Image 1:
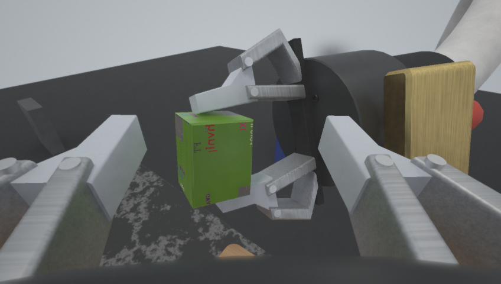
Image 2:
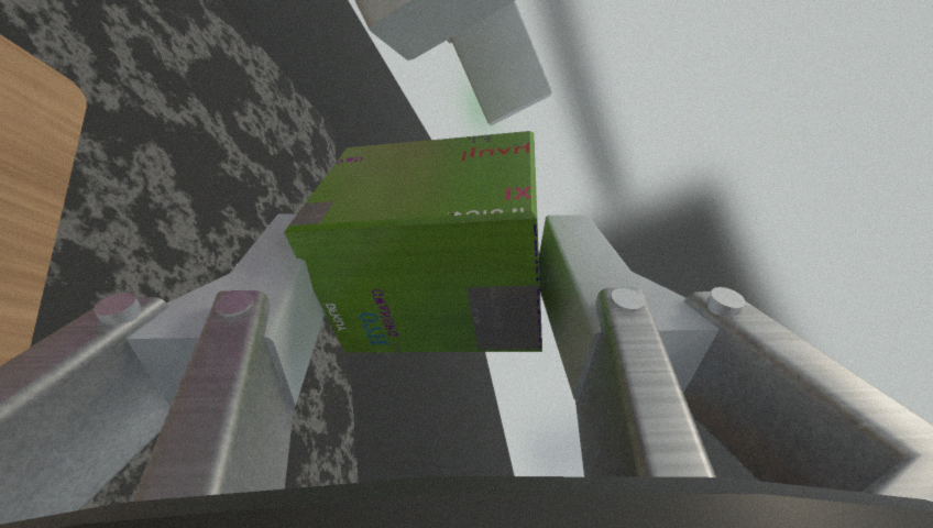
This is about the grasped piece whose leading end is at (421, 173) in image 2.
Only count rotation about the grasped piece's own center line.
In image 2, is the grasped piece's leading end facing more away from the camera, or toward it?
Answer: Toward
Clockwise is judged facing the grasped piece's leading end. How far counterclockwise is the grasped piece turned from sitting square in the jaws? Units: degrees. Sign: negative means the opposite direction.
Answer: -10
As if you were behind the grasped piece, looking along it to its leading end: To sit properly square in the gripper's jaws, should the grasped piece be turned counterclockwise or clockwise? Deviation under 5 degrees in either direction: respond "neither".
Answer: Clockwise
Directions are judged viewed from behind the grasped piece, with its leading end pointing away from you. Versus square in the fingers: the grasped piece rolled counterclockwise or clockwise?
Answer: Counterclockwise
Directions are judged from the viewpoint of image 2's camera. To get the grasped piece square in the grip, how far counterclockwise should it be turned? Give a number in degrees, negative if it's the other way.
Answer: 10
